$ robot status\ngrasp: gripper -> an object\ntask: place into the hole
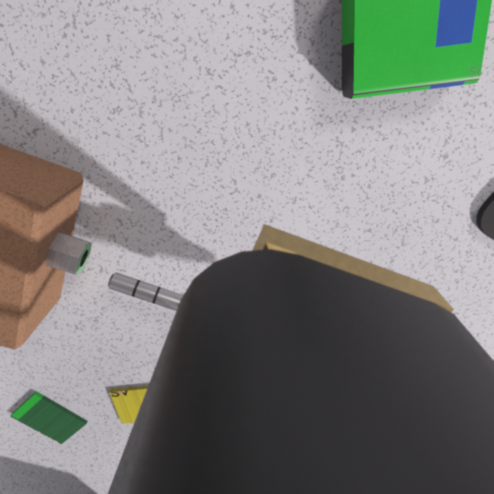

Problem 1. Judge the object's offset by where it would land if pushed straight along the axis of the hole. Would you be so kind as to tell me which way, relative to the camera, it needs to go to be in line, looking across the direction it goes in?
Away from the camera
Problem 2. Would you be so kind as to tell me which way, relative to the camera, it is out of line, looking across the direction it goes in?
Toward the camera
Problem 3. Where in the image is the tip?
(110, 279)
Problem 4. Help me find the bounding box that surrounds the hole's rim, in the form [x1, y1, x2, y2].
[79, 249, 88, 266]
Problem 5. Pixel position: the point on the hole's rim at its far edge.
(86, 259)
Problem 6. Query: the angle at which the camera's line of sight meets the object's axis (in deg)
80°
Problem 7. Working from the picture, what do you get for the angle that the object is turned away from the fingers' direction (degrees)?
89°
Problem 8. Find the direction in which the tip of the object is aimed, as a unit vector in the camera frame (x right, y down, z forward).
[-0.93, -0.34, -0.14]
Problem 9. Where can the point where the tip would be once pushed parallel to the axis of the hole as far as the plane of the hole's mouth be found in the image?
(77, 269)
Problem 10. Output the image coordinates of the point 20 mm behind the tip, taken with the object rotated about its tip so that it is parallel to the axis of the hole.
(164, 296)
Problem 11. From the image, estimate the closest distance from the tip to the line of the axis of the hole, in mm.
5.5 mm
